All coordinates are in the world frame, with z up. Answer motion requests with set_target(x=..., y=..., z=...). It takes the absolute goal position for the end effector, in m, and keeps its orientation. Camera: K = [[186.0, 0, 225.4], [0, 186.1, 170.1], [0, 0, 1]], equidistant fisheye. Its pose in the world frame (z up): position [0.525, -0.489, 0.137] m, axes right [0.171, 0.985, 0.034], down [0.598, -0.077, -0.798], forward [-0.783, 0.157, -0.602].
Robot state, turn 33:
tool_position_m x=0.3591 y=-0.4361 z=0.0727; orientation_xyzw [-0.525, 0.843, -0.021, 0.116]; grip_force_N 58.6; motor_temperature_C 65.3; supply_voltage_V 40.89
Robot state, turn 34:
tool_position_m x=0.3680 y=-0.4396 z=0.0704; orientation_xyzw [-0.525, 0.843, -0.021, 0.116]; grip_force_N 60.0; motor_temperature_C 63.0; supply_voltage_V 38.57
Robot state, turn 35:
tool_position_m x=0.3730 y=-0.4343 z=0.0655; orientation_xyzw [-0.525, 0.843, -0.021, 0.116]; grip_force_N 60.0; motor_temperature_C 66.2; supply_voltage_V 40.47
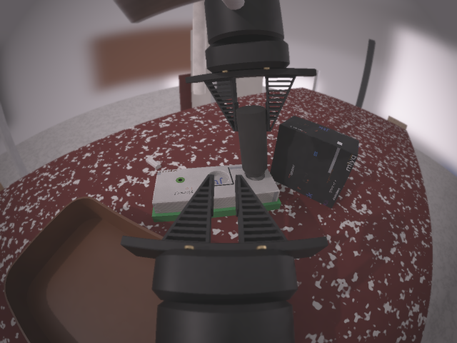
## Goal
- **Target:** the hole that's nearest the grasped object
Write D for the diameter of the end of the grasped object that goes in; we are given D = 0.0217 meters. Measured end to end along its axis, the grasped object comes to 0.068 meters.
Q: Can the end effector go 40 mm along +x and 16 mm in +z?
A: set_target(x=0.4130, y=-0.4343, z=0.0815)
